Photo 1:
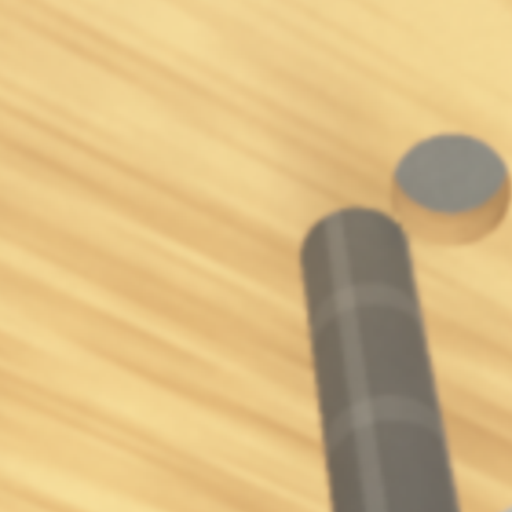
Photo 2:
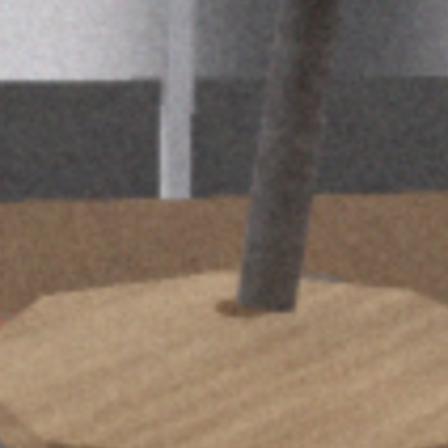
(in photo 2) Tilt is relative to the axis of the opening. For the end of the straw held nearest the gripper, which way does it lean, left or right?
right

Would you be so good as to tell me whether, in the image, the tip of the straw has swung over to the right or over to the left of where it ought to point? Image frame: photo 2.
It has swung 7° over to the left.

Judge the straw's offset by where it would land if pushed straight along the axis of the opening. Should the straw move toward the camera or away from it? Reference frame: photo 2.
away

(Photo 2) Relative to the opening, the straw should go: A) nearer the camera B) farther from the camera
B

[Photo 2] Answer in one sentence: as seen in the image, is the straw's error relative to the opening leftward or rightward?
Its error is rightward.

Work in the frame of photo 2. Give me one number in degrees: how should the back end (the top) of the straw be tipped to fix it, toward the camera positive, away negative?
+6°
